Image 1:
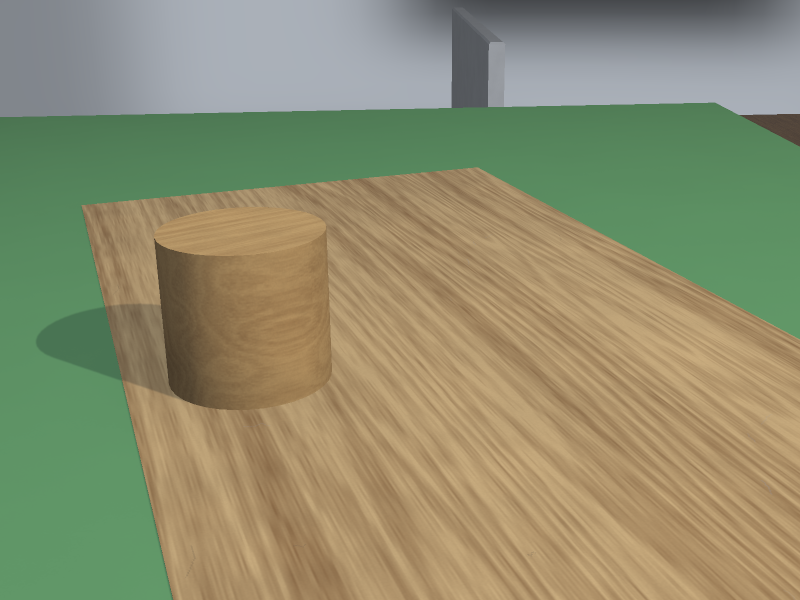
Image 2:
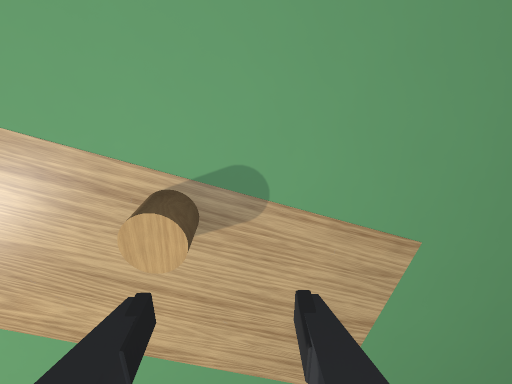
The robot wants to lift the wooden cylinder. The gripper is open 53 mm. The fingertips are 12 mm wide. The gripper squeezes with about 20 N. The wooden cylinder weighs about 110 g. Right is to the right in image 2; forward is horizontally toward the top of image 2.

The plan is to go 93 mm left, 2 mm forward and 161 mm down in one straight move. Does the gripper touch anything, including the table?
No.
